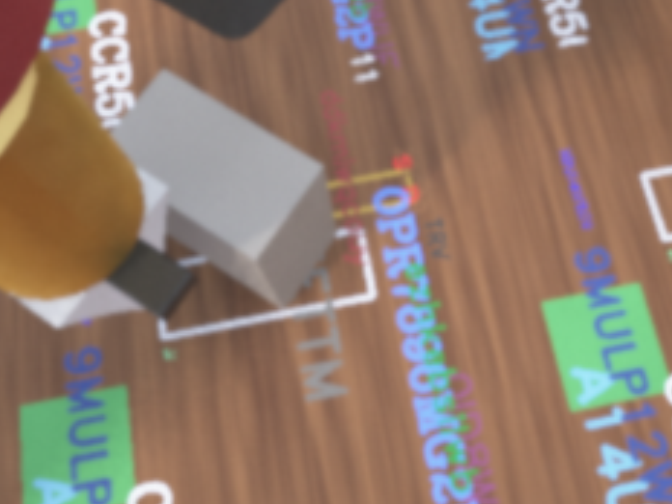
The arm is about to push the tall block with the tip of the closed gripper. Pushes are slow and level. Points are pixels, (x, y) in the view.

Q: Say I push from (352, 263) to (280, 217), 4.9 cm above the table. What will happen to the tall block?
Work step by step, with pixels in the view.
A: In the view, it goes mostly left.
The center of mass is at (228, 198). Projected to the push's height, it's at (217, 179).
The push's line passes through the center of mass.
Pushing left, through the center of mass, slides it with almost no turn.
Answer: It slides along with almost no turn.
